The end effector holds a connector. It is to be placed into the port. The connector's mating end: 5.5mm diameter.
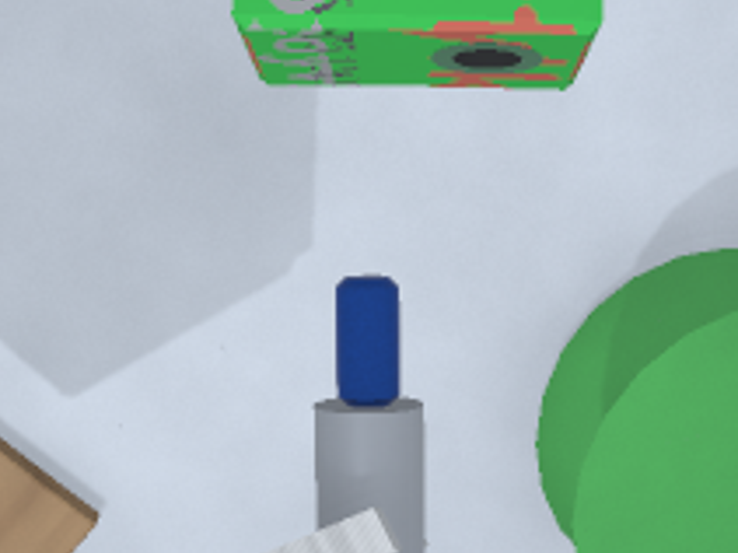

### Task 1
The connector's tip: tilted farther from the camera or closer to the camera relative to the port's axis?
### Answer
Closer
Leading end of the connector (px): (367,276)
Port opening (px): (487,58)
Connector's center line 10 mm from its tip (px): (368,392)
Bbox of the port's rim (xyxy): [452, 48, 522, 68]
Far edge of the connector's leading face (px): (368,275)
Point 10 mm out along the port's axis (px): (486,171)
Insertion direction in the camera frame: [0.02, -1.00, 0.02]
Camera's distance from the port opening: 11.0 cm
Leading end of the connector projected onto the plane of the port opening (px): (371,61)
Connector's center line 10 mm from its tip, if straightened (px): (364,394)
